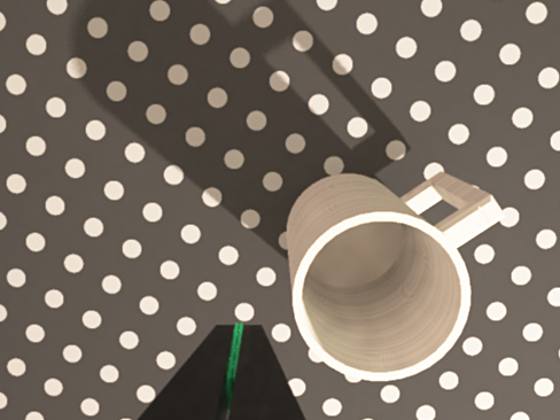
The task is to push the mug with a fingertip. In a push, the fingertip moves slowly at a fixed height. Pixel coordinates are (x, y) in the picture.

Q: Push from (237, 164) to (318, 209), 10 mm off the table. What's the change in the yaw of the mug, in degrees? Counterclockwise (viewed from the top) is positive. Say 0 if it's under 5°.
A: 0
